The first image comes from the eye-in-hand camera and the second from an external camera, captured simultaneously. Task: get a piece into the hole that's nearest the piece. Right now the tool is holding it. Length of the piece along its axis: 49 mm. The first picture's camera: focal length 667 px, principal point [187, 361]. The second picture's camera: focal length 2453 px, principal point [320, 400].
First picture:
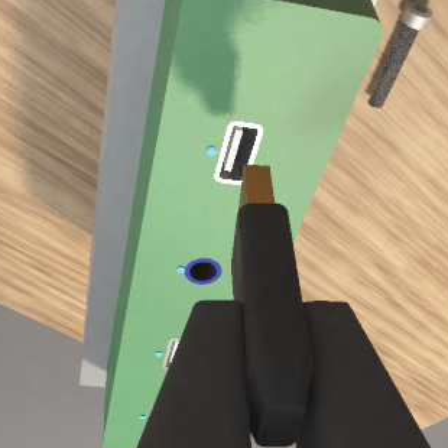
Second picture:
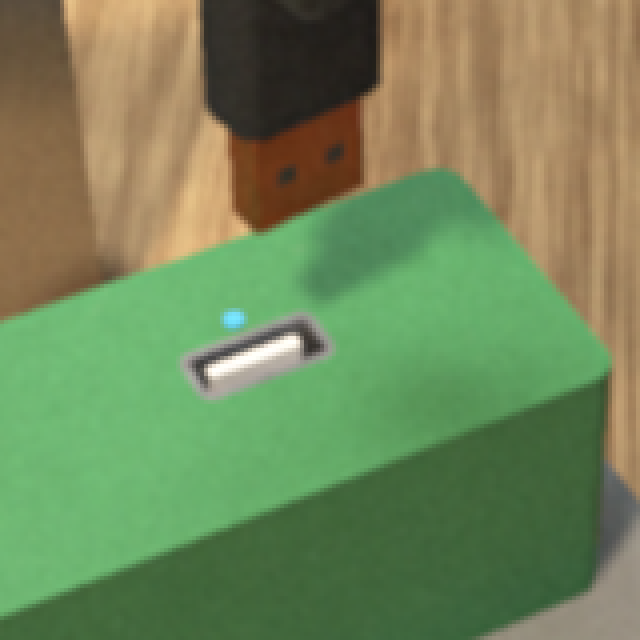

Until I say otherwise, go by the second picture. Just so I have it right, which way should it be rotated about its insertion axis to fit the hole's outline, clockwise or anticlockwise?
Clockwise
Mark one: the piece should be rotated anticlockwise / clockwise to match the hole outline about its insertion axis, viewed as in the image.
clockwise
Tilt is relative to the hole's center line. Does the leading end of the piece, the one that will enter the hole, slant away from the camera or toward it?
toward
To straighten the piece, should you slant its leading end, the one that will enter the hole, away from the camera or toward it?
away
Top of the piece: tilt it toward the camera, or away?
Toward
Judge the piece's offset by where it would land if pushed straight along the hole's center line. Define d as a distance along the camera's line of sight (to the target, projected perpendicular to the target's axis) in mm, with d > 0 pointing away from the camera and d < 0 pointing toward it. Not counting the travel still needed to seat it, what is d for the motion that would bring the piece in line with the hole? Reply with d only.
-2.0
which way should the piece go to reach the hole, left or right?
left
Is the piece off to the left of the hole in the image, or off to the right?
It's off to the right.
